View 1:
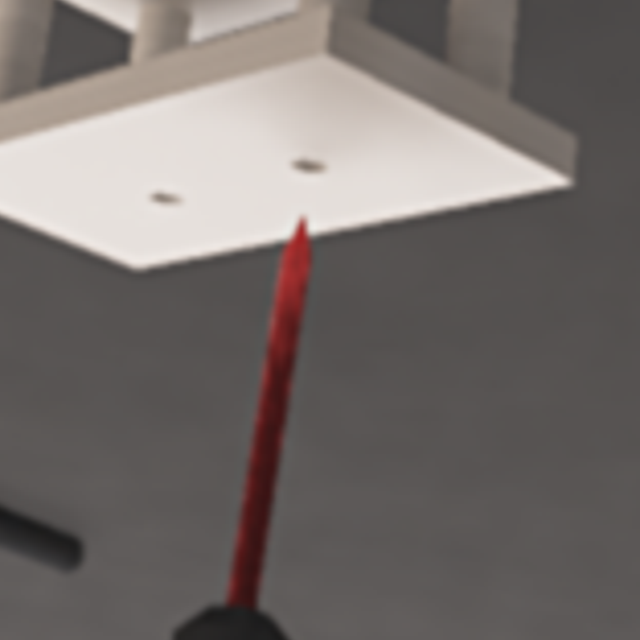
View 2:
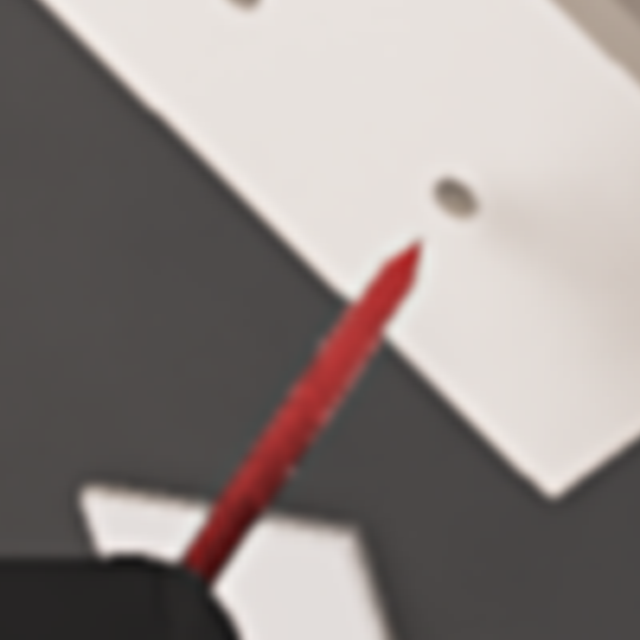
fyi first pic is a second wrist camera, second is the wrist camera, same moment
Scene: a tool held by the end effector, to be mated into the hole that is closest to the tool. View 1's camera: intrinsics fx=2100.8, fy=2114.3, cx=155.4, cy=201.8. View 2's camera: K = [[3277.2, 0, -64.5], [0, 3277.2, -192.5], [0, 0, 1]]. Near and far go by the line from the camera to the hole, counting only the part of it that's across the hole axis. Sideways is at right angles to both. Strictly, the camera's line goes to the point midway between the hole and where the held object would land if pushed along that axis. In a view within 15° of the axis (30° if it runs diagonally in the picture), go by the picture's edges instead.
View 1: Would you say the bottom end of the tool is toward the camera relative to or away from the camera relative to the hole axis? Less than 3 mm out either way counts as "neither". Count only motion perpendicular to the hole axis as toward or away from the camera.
neither
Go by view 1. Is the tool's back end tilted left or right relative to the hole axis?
Left
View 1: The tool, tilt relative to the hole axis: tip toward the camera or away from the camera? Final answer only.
Away
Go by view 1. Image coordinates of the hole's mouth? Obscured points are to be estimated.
[308, 166]
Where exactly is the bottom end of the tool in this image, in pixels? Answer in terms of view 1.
[303, 215]
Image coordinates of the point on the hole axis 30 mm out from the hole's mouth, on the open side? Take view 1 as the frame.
[259, 560]
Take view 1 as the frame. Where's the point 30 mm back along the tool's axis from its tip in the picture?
[241, 605]
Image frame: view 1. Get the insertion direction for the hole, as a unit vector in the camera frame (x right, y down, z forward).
[0.14, -0.94, 0.32]
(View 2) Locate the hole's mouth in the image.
[455, 199]
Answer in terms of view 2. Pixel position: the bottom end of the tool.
[421, 240]
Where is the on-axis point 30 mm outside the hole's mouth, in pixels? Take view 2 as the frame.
[169, 539]
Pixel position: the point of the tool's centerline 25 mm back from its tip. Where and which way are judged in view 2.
[228, 525]
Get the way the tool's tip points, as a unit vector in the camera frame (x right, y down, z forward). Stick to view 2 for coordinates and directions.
[0.48, -0.44, 0.76]
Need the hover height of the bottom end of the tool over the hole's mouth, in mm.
3.9 mm
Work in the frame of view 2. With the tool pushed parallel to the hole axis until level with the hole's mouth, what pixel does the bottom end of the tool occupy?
[455, 200]
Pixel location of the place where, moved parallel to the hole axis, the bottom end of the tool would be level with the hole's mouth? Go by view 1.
[309, 166]
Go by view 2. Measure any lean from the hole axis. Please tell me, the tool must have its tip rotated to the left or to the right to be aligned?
To the right.
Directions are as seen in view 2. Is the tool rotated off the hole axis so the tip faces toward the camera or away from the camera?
Away
